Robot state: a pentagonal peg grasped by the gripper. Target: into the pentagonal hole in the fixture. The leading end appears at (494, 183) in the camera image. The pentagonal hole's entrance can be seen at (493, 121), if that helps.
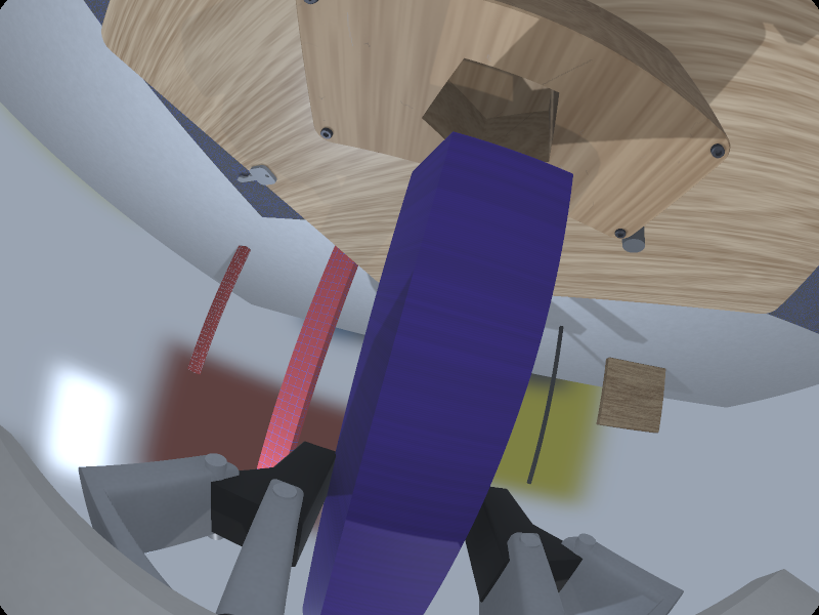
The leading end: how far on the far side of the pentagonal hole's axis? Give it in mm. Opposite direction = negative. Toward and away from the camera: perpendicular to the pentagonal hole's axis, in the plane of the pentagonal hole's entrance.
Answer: -0.2
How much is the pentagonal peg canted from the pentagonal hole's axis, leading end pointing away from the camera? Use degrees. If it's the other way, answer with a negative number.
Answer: -18
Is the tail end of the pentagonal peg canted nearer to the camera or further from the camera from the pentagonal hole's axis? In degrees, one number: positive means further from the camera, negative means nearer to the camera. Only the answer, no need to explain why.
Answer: 18
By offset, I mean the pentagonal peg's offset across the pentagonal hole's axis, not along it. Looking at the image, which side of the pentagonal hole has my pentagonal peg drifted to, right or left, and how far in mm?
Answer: Right, 3.1 mm
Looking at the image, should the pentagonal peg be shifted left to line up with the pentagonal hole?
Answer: Yes
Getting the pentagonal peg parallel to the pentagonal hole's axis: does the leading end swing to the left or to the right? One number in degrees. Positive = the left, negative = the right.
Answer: 1
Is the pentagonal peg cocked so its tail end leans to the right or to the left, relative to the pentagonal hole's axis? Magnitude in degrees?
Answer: left, 1°
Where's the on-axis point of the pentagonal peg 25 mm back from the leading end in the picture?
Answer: (469, 285)
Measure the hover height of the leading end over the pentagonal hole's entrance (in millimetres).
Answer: 25.1 mm
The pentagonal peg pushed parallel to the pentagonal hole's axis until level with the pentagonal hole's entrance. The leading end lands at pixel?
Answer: (504, 123)
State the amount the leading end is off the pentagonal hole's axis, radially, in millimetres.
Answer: 3.1 mm
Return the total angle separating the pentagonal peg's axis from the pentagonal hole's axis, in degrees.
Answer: 18°
